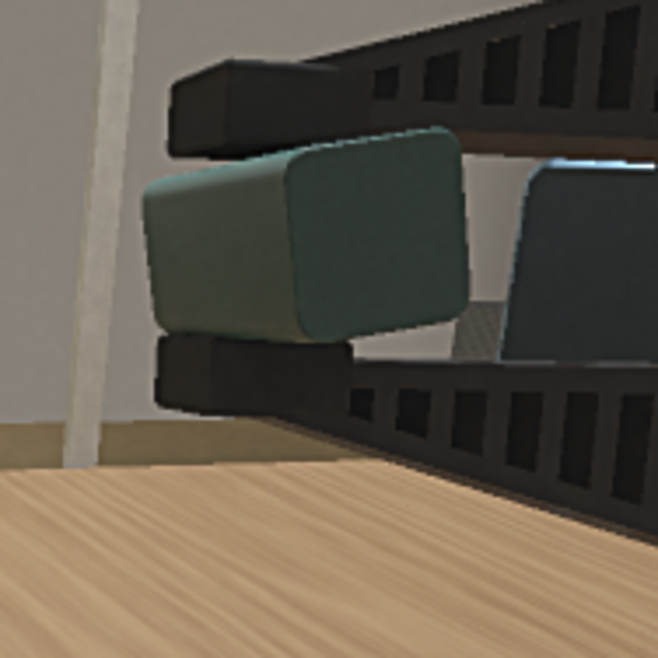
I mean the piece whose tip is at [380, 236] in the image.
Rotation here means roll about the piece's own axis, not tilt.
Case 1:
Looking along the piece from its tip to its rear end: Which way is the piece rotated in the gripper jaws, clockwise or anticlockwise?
Anticlockwise
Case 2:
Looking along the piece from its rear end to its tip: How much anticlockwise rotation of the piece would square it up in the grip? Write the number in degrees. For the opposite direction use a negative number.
10
